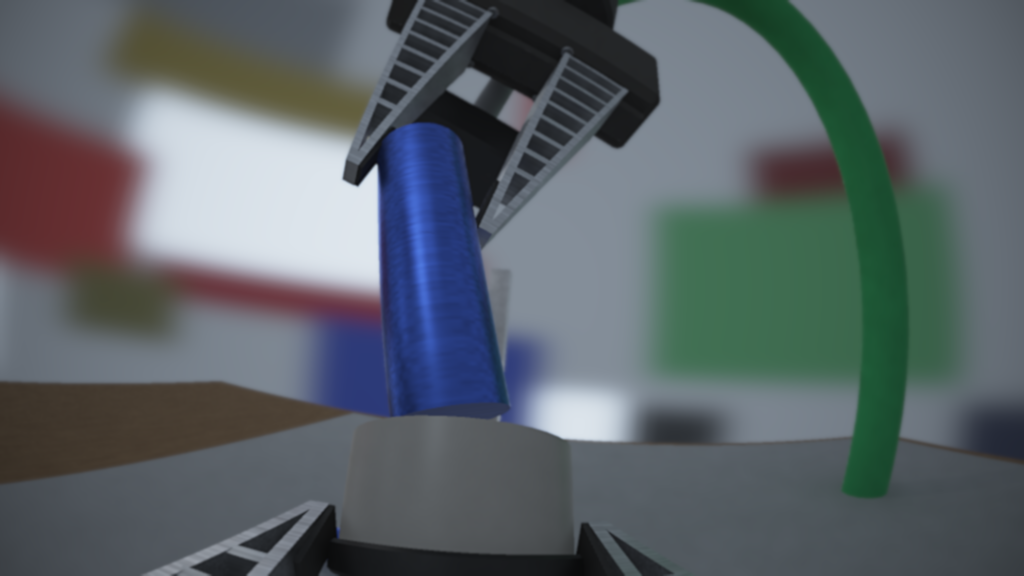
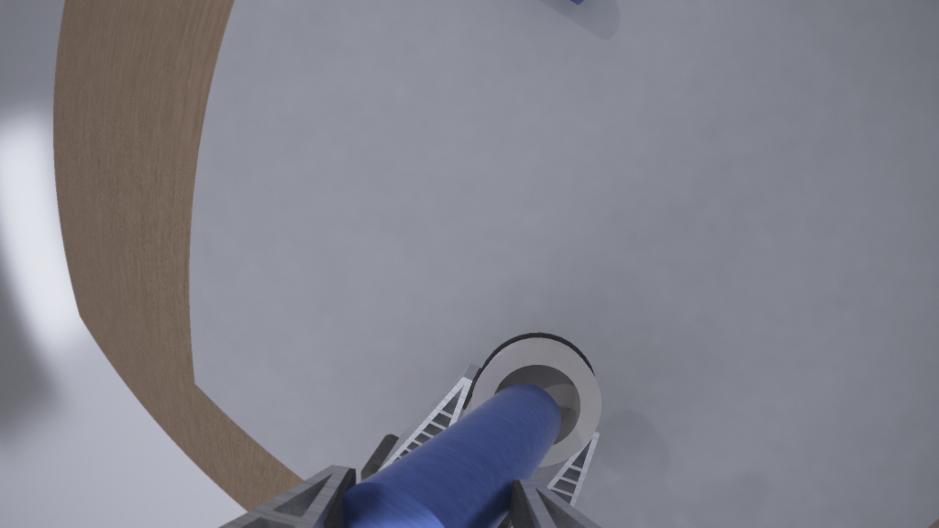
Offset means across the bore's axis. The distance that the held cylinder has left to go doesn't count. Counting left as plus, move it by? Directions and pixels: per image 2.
-3 mm

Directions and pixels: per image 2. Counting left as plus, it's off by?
3 mm

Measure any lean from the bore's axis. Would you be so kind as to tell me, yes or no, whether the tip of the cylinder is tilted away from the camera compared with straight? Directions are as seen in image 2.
No

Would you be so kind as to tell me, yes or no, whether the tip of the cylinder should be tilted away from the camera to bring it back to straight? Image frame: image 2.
Yes

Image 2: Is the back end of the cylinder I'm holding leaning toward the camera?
No.

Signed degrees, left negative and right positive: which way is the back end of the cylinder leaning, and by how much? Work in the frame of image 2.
-15°

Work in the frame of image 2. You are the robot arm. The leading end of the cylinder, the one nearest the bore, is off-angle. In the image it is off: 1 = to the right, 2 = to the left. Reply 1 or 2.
1

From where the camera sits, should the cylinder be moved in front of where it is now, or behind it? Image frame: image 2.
in front

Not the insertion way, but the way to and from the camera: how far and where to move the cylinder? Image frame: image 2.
2 mm closer to the camera

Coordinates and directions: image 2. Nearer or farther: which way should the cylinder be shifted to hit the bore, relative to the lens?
Nearer
